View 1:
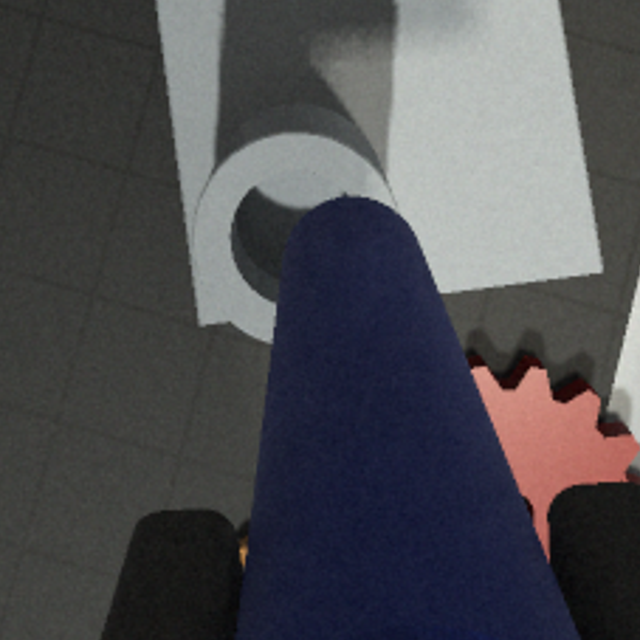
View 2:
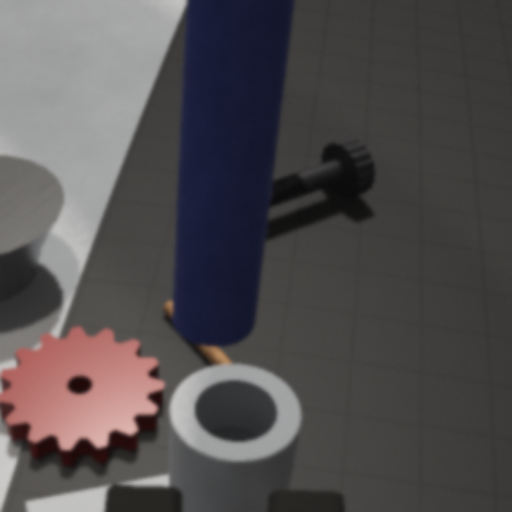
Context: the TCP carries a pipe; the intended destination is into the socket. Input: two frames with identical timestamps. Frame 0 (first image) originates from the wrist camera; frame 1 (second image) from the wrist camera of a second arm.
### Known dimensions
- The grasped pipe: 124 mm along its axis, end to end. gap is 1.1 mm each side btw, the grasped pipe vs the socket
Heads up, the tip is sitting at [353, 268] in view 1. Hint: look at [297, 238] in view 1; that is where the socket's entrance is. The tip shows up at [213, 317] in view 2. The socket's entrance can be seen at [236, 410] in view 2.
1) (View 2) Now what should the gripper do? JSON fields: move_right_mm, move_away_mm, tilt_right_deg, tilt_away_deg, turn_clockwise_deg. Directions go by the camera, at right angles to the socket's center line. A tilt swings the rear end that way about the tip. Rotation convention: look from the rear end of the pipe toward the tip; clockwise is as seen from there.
{"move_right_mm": 6.8, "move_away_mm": 3.7, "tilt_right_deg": 0, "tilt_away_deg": 0, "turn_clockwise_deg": 0}
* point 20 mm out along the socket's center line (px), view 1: [296, 264]
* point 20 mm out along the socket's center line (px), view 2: [241, 353]
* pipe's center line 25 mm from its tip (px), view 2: [221, 228]
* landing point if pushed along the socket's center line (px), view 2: [207, 419]
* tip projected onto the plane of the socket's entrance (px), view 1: [345, 223]
